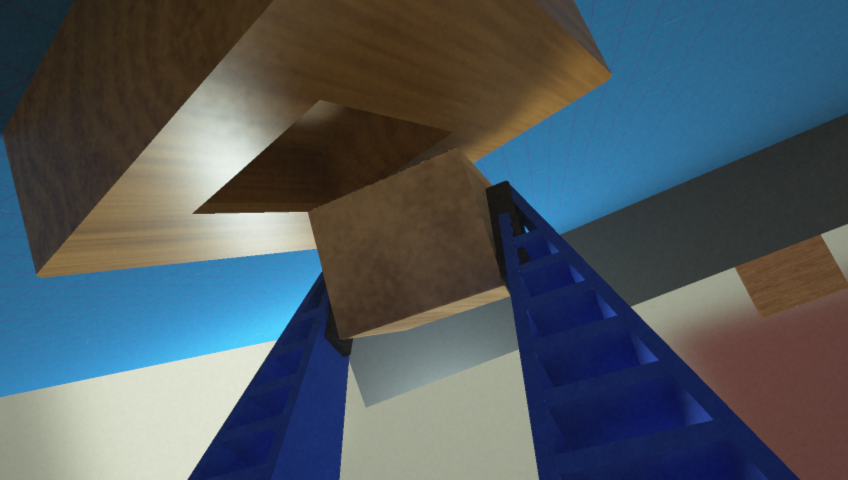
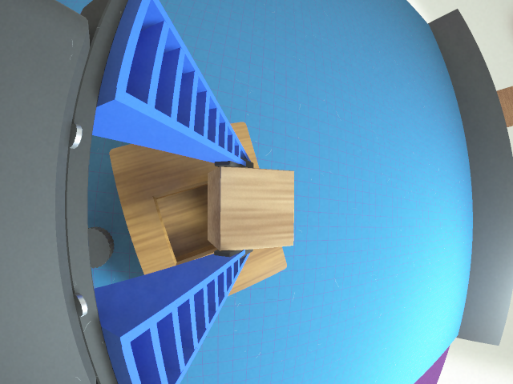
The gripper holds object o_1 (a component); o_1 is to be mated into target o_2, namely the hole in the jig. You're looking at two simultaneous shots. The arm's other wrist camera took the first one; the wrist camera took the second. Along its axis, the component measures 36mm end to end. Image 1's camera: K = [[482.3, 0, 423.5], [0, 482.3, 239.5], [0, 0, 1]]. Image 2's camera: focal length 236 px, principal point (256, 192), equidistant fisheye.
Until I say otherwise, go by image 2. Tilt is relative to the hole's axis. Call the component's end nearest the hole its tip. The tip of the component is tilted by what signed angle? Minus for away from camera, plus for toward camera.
-4°
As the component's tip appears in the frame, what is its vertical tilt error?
Tip tilted up
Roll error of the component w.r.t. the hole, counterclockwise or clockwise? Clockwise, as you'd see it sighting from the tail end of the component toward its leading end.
clockwise
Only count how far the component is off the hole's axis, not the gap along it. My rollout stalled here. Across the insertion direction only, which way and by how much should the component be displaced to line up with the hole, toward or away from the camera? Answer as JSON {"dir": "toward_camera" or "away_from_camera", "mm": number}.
{"dir": "toward_camera", "mm": 28.1}
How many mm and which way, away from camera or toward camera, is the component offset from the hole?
28.1 mm away from the camera.
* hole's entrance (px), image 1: (330, 170)
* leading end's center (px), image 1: (410, 197)
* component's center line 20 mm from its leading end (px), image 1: (428, 259)
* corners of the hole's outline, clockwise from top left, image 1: (203, 210), (321, 107), (444, 135), (335, 208)
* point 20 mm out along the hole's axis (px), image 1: (356, 241)
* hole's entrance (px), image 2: (197, 220)
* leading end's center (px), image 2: (239, 206)
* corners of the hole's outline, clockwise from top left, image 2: (156, 197), (218, 180), (236, 240), (177, 262)
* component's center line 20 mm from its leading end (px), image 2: (249, 207)
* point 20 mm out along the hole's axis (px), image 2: (204, 221)
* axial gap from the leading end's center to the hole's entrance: 7.8 mm
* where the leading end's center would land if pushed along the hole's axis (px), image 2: (235, 207)
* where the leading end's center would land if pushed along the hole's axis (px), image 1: (400, 174)
